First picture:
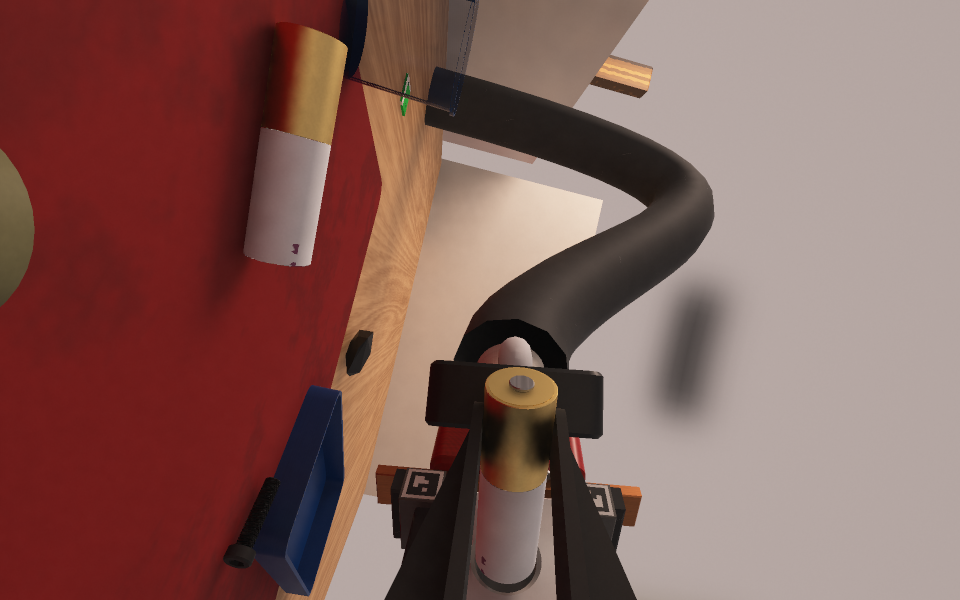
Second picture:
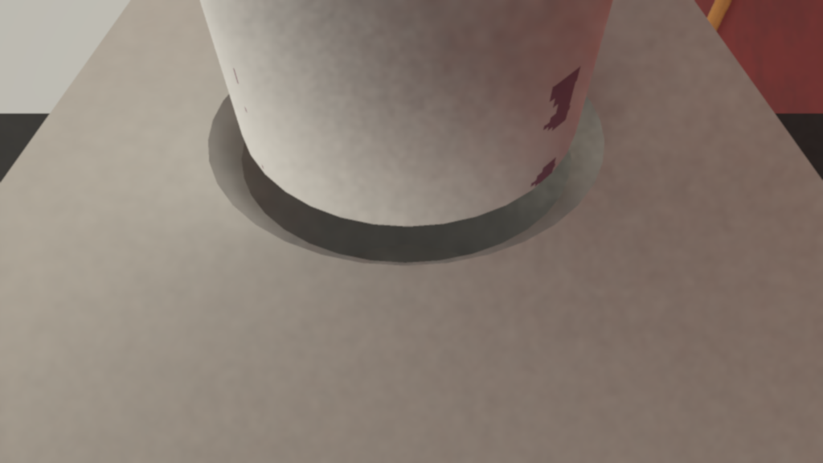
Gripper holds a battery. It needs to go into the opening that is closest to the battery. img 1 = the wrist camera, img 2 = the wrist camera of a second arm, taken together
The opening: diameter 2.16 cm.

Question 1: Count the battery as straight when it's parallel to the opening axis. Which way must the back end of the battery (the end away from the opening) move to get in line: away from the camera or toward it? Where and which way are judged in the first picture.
Toward it
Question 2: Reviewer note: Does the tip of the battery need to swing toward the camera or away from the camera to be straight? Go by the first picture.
The tip needs to swing 7.3° away from the camera.
